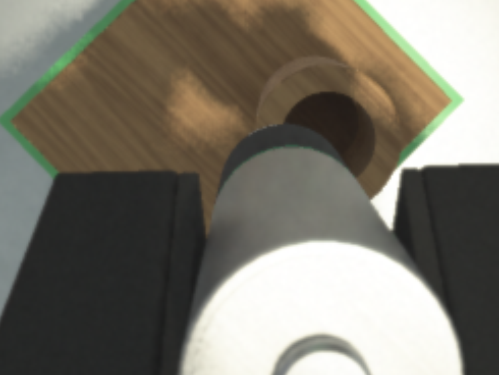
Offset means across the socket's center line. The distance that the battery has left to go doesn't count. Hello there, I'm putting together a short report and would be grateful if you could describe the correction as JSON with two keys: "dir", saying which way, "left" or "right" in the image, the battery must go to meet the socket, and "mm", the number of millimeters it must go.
{"dir": "right", "mm": 7.3}
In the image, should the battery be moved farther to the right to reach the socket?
Yes
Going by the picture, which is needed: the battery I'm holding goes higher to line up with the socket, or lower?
higher
